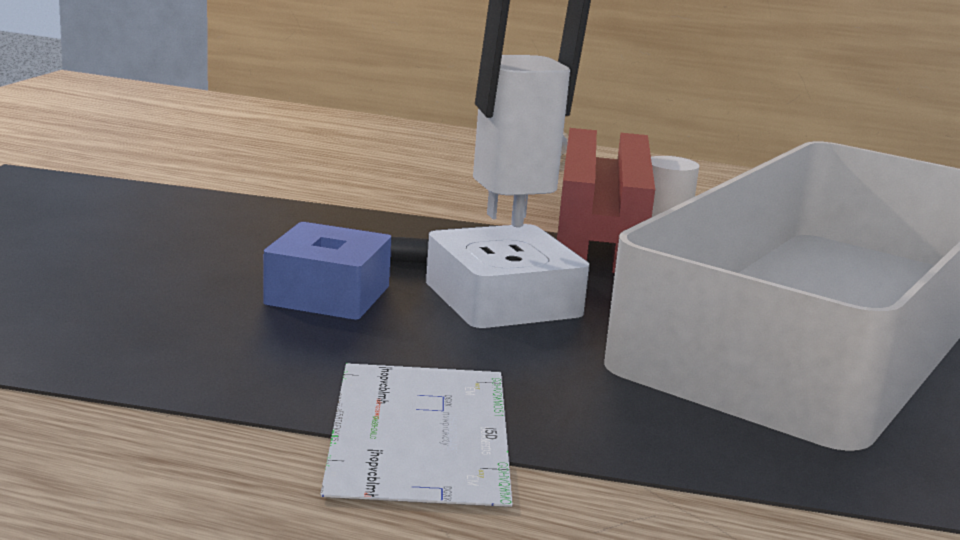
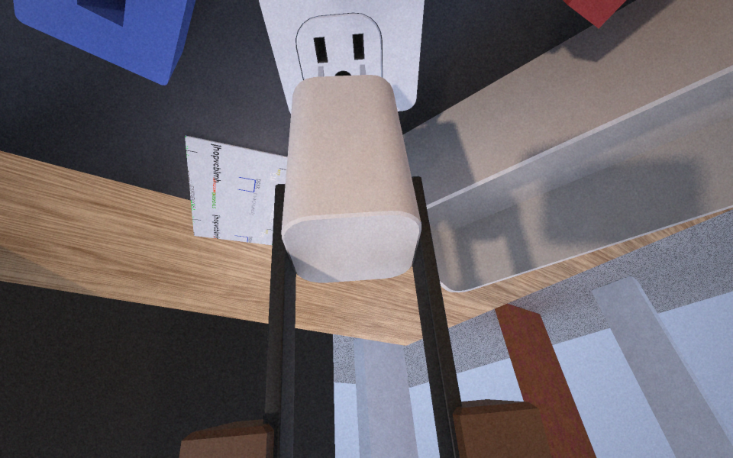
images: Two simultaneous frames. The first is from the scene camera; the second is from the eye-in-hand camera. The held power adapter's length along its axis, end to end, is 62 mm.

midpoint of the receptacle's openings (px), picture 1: (507, 253)
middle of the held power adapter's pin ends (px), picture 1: (511, 220)
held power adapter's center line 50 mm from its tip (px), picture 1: (522, 95)
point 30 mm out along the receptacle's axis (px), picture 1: (513, 180)
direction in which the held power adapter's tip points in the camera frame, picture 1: [-0.08, 0.93, 0.36]
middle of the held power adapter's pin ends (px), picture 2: (343, 89)
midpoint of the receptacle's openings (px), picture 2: (341, 63)
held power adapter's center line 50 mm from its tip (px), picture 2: (350, 209)
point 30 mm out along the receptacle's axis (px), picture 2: (344, 116)
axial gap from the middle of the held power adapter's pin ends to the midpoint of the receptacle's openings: 14 mm
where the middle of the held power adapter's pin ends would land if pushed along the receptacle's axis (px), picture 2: (341, 66)
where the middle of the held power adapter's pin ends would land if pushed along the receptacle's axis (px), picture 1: (508, 254)
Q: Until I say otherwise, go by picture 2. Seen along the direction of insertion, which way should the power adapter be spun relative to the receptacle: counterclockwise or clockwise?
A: It should be spun counterclockwise.
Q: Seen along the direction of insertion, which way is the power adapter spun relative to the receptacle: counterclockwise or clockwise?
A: It's spun clockwise.
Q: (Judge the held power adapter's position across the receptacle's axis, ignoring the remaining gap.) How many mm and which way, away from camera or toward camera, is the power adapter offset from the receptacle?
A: 1 mm away from the camera.
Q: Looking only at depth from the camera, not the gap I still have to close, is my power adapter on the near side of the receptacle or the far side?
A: It's on the far side.
